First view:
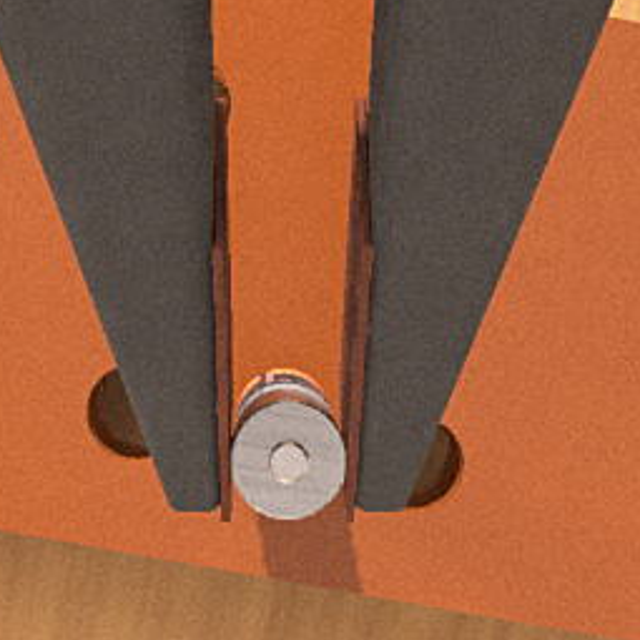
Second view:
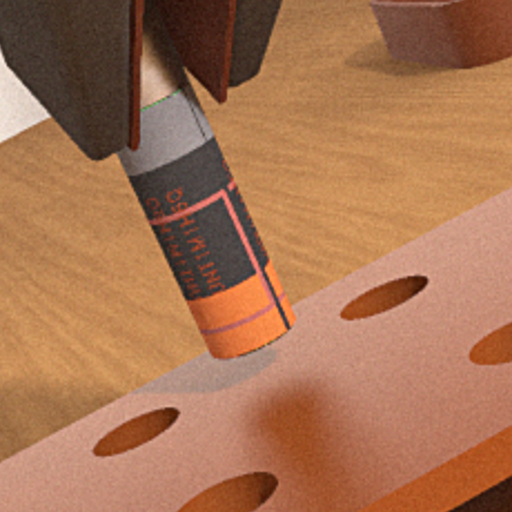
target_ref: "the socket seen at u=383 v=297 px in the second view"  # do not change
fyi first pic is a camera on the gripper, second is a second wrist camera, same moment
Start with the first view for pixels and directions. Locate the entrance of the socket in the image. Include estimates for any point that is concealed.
[134, 414]

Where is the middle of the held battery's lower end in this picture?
[283, 416]

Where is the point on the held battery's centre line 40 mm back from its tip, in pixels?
[287, 456]

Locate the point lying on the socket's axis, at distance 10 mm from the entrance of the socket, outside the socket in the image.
[127, 422]

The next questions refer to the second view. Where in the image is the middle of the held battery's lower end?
[254, 339]

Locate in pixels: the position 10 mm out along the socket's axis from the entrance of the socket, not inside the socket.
[351, 221]

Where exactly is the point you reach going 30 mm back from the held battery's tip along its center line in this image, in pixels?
[143, 95]

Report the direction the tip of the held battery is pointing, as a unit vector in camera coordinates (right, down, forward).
[0.43, 0.86, 0.28]

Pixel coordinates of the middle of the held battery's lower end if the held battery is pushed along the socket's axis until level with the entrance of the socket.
[268, 369]

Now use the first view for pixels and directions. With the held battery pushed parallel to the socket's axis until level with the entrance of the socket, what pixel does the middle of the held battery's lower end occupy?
[282, 413]

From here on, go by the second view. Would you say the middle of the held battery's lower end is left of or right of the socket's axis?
Left

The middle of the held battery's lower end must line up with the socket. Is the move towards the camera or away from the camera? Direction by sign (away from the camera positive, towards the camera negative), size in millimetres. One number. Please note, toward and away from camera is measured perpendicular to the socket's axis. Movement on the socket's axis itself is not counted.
7.7

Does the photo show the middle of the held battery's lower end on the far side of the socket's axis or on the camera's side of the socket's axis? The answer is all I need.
Camera's side
